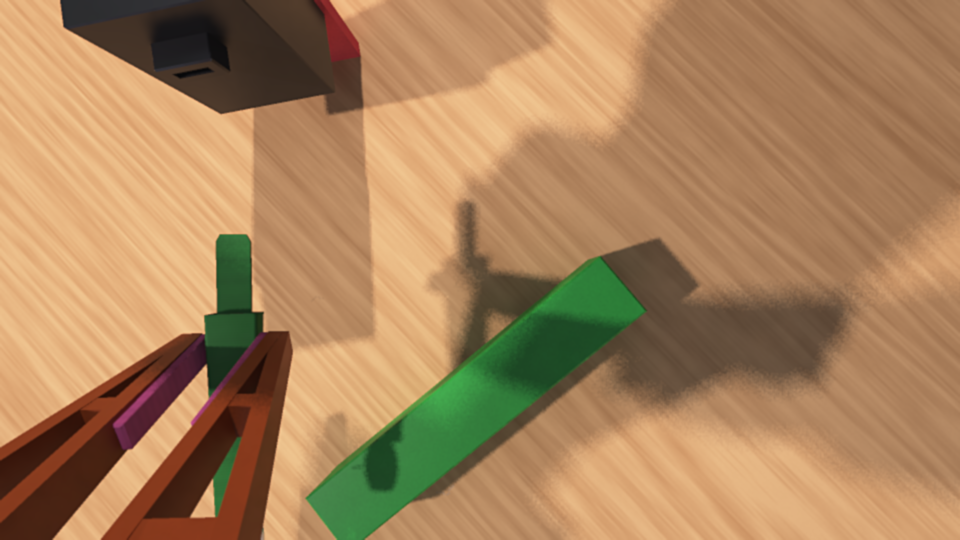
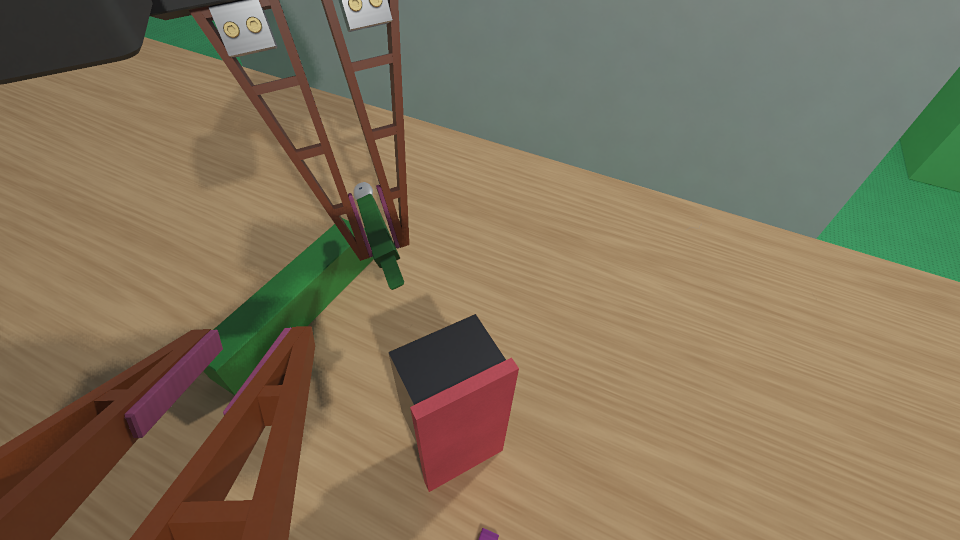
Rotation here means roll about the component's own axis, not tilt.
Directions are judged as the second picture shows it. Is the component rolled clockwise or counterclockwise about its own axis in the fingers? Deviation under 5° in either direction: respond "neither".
Counterclockwise
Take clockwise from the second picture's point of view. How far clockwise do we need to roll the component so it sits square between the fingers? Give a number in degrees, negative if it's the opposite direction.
12
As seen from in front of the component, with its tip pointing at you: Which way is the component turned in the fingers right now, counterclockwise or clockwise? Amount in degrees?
Counterclockwise, 12°
